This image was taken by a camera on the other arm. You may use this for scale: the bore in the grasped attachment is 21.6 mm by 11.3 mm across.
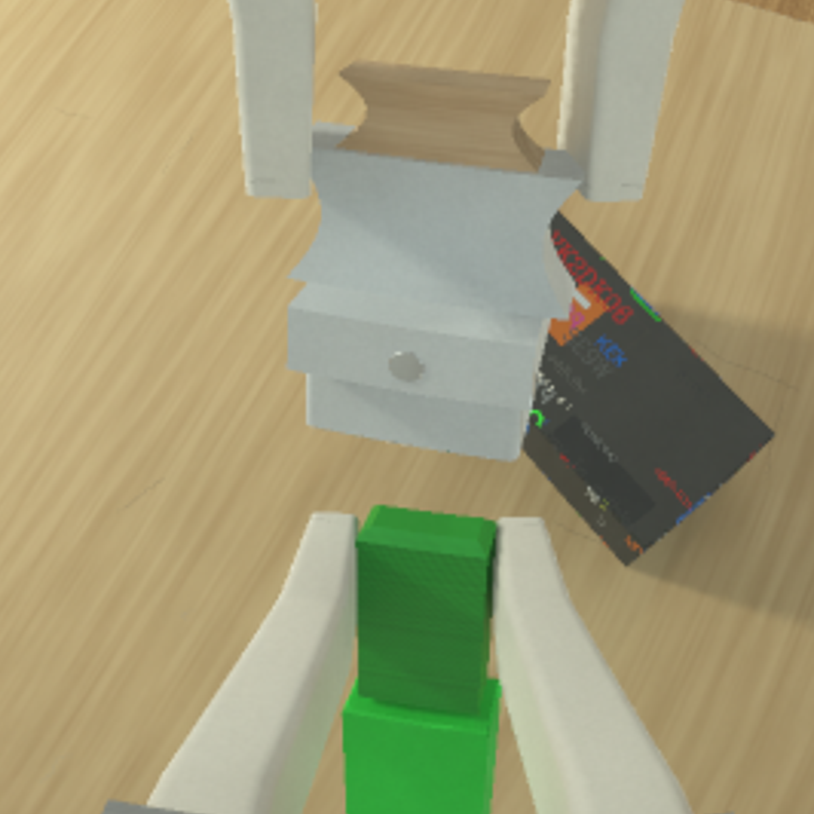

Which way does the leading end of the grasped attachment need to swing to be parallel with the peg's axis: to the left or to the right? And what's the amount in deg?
2 deg right
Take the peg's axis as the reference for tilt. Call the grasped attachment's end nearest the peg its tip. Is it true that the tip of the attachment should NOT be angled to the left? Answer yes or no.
yes
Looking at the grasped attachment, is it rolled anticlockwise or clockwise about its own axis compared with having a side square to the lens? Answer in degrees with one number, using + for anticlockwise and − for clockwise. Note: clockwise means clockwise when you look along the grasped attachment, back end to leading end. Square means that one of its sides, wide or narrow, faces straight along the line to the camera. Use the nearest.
-11
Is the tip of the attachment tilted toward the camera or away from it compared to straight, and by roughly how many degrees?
Away from the camera, 4°
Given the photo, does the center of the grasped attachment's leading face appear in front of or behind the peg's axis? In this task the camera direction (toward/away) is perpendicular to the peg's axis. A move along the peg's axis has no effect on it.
In front
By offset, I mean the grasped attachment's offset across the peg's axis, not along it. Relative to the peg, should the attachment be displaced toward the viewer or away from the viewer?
Away from the viewer
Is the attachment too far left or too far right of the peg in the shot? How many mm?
Left, 1.0 mm
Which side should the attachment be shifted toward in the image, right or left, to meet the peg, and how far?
Right, 1.0 mm
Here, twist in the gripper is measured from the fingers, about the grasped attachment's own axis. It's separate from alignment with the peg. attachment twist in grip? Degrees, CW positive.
+19°
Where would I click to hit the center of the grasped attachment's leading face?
(423, 410)
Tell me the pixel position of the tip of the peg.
(428, 522)
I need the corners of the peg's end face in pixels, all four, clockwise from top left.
(381, 504), (483, 518), (477, 539), (371, 525)
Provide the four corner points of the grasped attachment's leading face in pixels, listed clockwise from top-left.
(344, 361), (535, 391), (517, 464), (302, 425)
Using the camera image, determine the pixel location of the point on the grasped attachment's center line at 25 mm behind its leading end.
(434, 259)
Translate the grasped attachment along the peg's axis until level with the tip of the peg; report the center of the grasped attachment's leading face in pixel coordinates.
(421, 527)
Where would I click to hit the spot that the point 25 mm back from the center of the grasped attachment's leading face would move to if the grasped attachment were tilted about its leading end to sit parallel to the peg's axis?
(426, 254)
